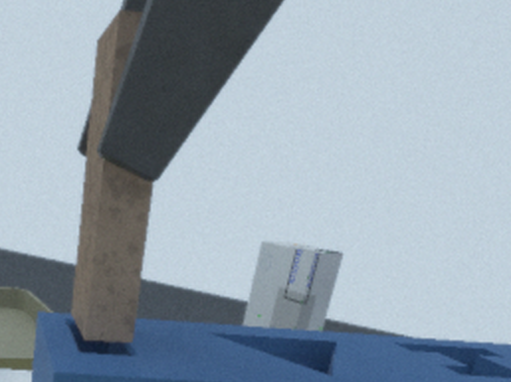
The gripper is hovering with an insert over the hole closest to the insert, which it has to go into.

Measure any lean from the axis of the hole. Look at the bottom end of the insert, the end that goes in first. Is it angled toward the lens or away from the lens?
toward
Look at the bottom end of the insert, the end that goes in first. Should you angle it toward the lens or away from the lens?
away
